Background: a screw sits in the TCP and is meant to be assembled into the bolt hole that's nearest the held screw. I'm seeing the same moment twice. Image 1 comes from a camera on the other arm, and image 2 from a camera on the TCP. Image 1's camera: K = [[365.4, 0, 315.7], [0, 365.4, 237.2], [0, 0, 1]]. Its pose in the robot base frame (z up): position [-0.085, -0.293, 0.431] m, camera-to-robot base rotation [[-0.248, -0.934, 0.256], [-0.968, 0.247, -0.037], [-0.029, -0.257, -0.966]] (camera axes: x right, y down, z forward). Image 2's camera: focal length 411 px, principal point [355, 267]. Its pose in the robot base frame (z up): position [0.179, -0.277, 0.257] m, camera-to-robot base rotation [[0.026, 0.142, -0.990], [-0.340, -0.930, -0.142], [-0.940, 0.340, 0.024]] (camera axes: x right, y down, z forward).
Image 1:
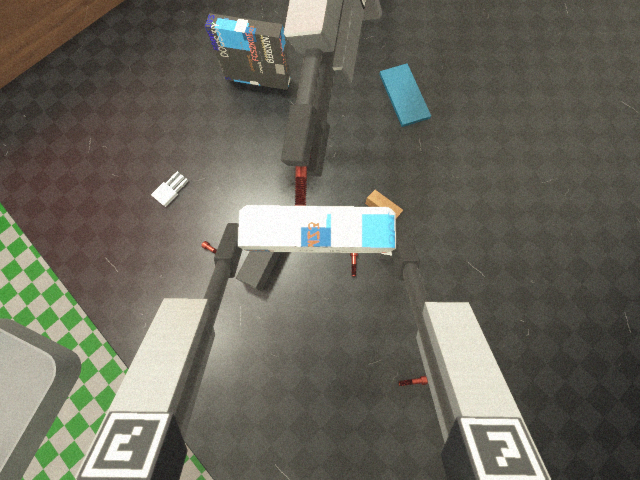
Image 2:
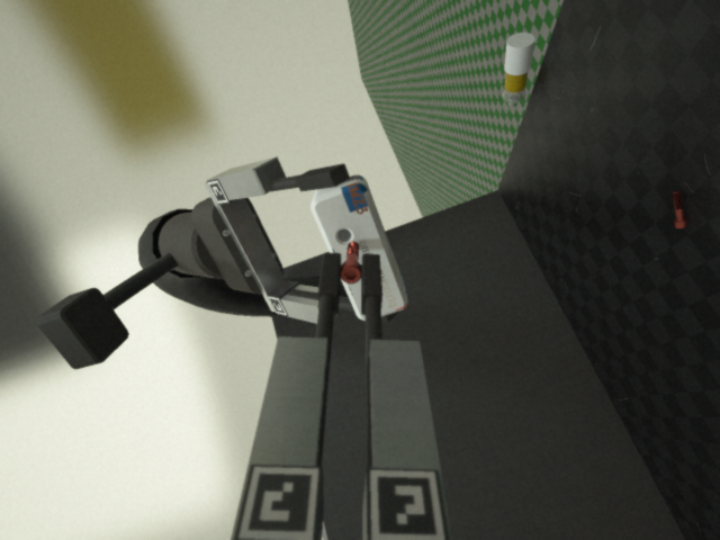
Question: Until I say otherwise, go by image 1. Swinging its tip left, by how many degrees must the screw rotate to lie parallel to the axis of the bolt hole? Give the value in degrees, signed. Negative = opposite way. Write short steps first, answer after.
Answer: Tip at [300, 206]
10 mm back along its center line: [300, 186]
If it were straight, that would be at [300, 187]
The difference has a component of 0.1 px right
At about 2.0 px/mm, that's 0.1 / 2.0 = 0.0 mm
Its back end leans asin(0.0 / 10) = 0° that way
=> 0
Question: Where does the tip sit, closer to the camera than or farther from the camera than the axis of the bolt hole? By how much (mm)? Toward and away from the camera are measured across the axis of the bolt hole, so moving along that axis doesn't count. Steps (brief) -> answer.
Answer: Image 1: tip at [300, 206], bolt hole at [288, 209]
Image 2: tip at [353, 246], bolt hole at [344, 236]
Let g be the gap along the axis, d the offset away from image 1's camera, and s the offset to the right in image 1
s ≈ 6.0 mm
In image 1 it looks 1.6 mm out along the axis: 0.98 g - 0.21 d = 1.6
In image 2 it looks 4.8 mm across the axis (right is positive): 0.87 d + 0.49 s = 4.8
Solving: g = 2.1 mm, d = 2.1 mm
=> 2.1 mm farther
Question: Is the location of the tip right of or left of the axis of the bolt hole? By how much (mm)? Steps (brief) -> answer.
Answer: Tip at [300, 206], bolt hole at [288, 209]
Gap along the axis ≈ 2.1 mm
Pushed straight in, it lands at [300, 210]
Its miss has a component of 12.1 px right
Scale that way ≈ 2.03 px/mm
Offset = 12.1 / 2.03 = 6.0 mm
=> 6.0 mm right
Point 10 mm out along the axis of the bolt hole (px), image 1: [288, 189]
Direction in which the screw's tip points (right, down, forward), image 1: [-0.02, 0.99, -0.10]
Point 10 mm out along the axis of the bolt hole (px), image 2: [343, 243]
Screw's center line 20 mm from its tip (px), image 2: [351, 264]
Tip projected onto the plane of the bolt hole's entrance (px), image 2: [353, 245]
